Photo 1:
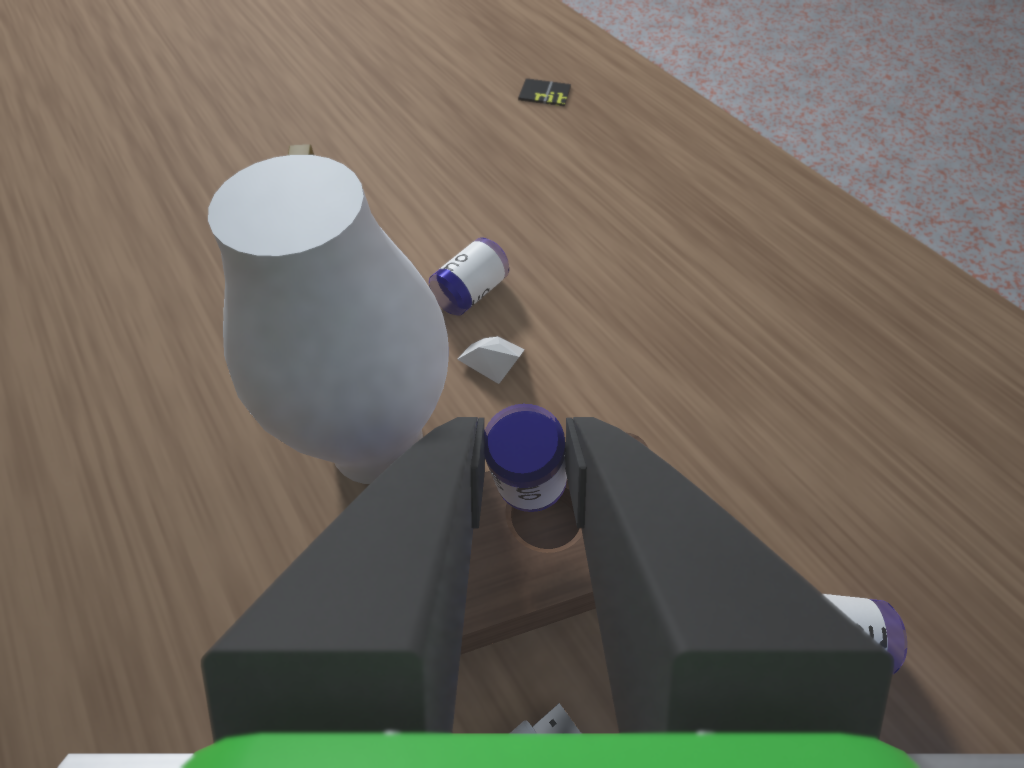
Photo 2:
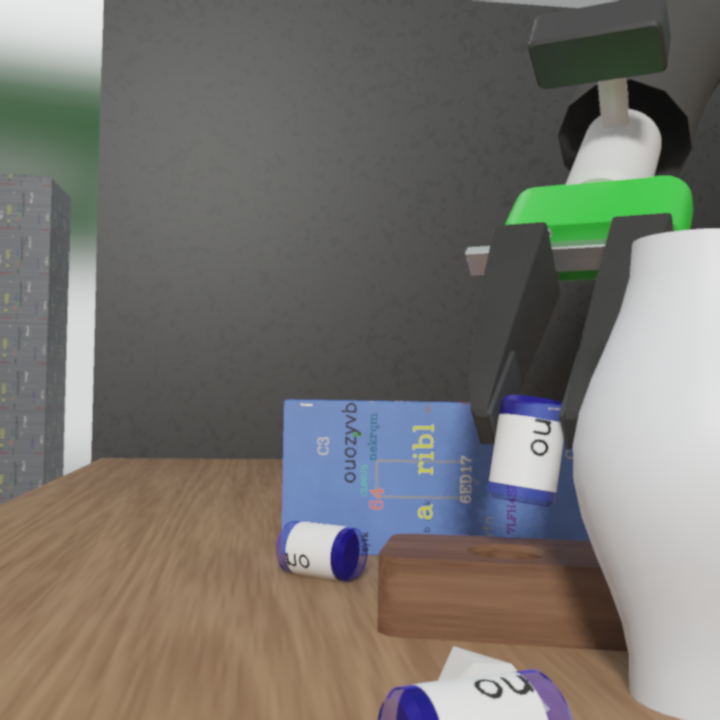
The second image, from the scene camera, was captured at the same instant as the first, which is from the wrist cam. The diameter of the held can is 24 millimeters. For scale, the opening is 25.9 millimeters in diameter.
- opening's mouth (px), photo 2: (507, 551)
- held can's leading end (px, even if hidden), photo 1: (531, 478)
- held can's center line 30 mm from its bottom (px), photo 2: (532, 420)
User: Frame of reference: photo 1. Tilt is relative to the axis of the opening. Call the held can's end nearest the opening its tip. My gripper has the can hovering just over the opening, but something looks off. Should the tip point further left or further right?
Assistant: Further left.
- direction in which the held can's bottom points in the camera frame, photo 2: [-0.17, 0.98, -0.11]
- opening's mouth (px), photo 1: (546, 512)
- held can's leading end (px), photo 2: (520, 502)
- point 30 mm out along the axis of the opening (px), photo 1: (551, 475)
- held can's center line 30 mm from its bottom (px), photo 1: (524, 448)
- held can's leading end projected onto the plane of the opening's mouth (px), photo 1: (530, 500)
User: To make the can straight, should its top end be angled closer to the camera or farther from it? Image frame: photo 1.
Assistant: It should be angled farther from the camera.
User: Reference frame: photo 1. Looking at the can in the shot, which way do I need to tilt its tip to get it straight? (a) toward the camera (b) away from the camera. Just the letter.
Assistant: a
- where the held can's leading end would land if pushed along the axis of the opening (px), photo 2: (519, 555)
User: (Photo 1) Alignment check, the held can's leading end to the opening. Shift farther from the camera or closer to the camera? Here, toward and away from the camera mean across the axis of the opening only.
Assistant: closer
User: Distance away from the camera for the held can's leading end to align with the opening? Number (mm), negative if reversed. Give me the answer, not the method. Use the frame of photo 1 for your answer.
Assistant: -3.7
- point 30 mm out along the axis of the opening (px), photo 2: (508, 469)
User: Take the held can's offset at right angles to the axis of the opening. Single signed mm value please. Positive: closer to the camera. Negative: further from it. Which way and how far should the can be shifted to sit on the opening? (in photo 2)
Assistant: -5.9
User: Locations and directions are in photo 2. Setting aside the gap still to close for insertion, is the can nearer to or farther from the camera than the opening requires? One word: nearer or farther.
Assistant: nearer
